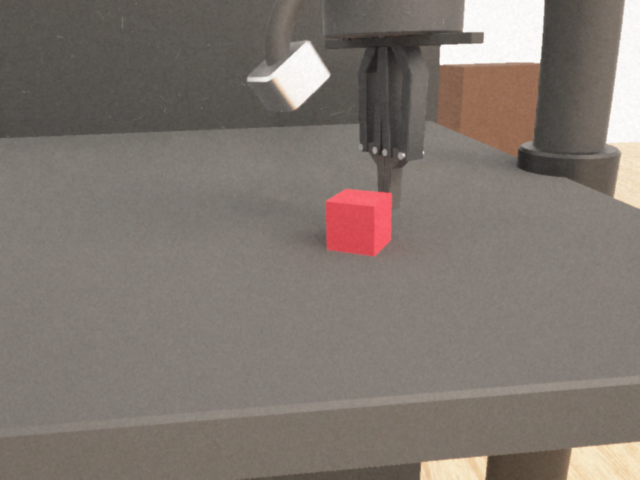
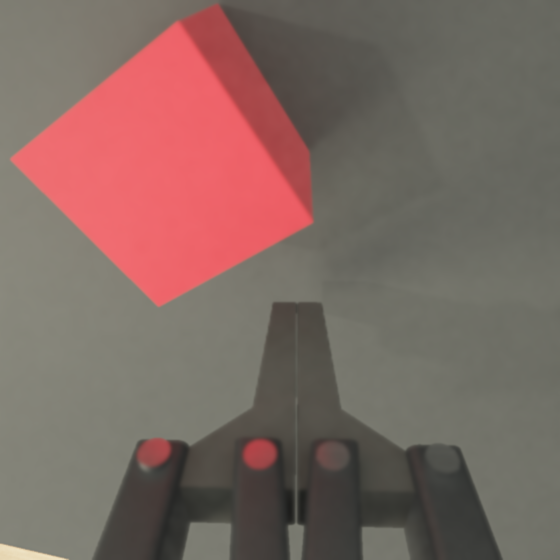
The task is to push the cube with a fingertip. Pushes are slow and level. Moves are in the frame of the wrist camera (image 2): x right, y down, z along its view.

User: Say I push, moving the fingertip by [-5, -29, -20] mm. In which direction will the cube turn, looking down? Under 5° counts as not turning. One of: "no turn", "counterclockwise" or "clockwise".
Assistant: counterclockwise

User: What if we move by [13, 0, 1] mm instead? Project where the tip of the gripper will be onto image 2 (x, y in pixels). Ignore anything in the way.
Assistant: [356, 319]
